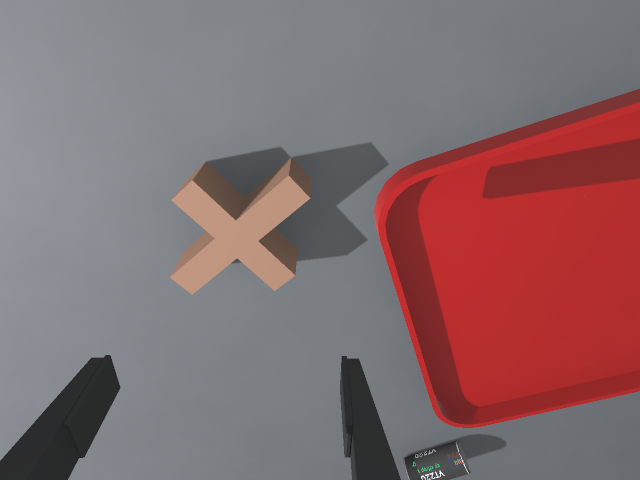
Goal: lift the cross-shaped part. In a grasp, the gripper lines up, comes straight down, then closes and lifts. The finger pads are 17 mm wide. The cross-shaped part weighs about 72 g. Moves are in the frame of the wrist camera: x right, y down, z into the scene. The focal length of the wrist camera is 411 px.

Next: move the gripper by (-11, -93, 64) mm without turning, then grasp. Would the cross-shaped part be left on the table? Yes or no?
Yes

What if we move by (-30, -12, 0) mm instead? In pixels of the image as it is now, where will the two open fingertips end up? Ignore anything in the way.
(35, 339) and (260, 340)

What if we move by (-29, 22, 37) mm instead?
(93, 393) and (275, 393)

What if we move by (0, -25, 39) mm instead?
(157, 290) and (336, 291)

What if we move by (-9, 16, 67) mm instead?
(161, 361) and (317, 361)

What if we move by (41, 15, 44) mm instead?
(246, 373) and (419, 374)

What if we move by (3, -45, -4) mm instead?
(118, 250) and (348, 252)
